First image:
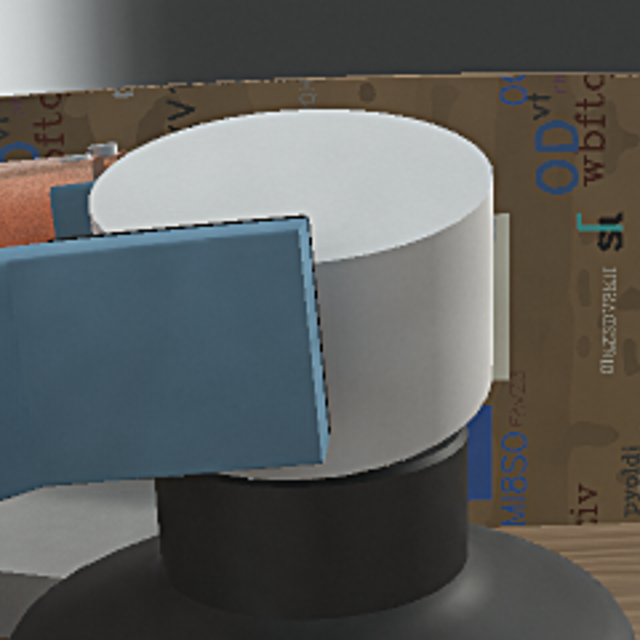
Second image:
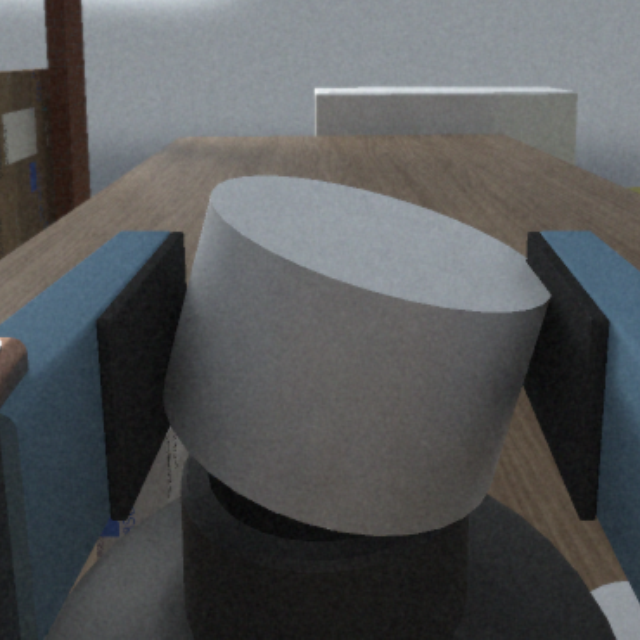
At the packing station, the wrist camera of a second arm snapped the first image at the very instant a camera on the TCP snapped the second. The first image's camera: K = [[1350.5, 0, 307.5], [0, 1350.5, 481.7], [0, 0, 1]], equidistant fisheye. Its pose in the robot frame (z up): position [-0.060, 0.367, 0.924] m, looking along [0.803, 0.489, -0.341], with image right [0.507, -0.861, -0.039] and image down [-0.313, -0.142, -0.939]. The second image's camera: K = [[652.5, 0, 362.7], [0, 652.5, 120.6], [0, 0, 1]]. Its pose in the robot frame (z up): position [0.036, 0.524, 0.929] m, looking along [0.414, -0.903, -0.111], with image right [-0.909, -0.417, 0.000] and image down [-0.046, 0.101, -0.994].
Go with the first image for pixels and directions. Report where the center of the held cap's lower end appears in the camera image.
(305, 373)
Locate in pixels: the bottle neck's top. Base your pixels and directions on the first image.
(309, 426)
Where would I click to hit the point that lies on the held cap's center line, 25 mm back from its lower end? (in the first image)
(290, 183)
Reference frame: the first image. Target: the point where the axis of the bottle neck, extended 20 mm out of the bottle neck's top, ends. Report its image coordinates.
(302, 267)
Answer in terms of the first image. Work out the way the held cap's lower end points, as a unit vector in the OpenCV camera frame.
[0.06, 0.82, 0.58]
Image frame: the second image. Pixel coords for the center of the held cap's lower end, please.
(330, 408)
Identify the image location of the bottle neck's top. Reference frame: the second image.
(326, 454)
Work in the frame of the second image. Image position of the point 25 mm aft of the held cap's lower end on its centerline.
(379, 237)
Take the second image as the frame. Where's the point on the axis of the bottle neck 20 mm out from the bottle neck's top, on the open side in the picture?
(326, 316)
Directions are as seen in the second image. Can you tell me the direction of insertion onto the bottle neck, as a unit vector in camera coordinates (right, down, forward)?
[0.00, 0.99, 0.11]
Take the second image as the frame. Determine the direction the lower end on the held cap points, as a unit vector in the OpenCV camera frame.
[-0.26, 0.96, 0.11]
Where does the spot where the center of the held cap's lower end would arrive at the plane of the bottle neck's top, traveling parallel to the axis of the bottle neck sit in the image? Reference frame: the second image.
(331, 455)
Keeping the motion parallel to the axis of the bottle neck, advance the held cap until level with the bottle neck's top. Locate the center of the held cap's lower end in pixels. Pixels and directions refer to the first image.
(307, 428)
